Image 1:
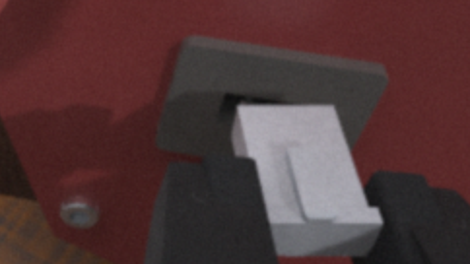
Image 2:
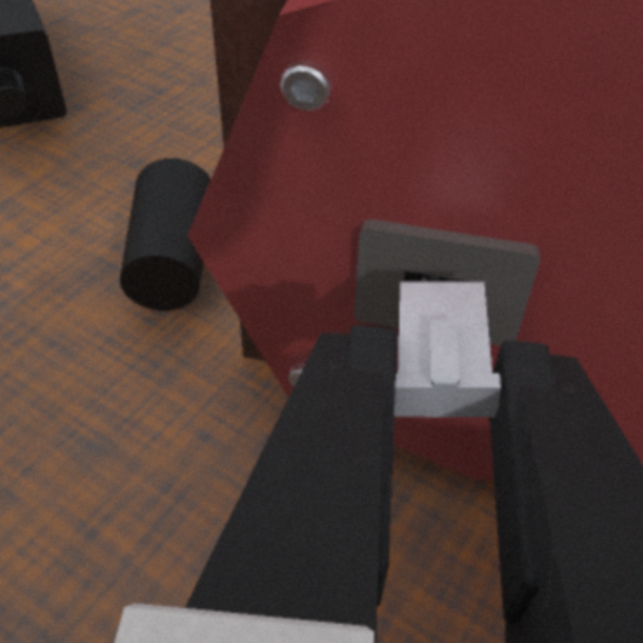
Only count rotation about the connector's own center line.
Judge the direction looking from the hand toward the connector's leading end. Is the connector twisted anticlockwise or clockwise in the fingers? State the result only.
anticlockwise
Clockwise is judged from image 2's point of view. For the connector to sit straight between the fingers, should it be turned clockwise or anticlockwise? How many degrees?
8 degrees clockwise
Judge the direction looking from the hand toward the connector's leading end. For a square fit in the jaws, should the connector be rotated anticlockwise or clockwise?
clockwise
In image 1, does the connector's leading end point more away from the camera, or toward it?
away
